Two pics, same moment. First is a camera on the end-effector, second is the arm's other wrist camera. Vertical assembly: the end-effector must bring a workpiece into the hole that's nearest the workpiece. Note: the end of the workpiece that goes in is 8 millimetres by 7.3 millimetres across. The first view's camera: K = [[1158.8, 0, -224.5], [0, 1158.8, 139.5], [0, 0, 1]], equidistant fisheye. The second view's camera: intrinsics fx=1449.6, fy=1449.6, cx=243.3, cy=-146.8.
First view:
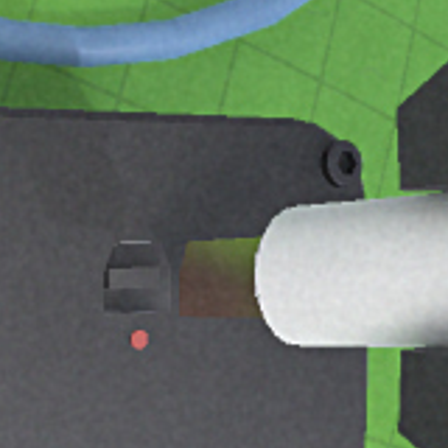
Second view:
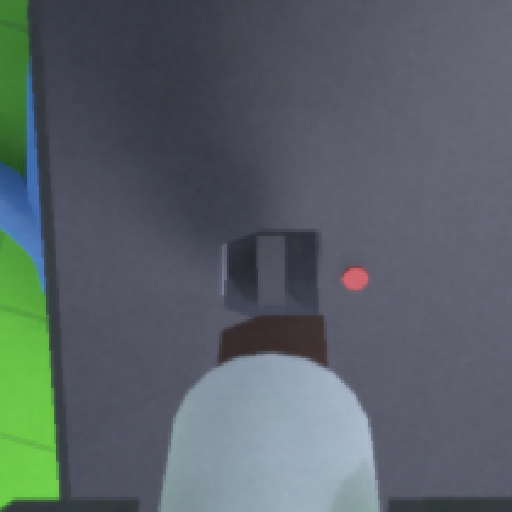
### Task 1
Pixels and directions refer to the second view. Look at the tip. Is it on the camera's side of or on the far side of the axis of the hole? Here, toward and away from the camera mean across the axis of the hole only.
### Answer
camera's side

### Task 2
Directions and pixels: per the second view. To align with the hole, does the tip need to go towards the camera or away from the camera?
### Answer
away

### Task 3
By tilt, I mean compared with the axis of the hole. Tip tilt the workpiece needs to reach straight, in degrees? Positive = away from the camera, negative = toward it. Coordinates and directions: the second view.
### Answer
-14°

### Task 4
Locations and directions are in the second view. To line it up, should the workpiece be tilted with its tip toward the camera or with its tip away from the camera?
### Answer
Tilt it 14° with its tip toward the camera.

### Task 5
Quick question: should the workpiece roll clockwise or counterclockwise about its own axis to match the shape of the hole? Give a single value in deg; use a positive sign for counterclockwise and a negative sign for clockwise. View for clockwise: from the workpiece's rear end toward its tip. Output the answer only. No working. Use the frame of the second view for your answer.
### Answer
0

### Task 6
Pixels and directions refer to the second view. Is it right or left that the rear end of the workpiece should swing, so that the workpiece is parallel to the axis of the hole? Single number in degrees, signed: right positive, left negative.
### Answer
1
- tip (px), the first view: (205, 278)
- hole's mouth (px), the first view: (138, 278)
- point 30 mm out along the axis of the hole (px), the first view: (300, 279)
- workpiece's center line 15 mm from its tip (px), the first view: (322, 274)
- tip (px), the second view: (273, 367)
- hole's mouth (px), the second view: (271, 276)
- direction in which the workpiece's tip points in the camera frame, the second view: [0.03, -0.08, 1.00]
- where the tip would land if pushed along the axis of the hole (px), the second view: (271, 265)
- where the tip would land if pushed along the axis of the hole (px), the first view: (146, 277)
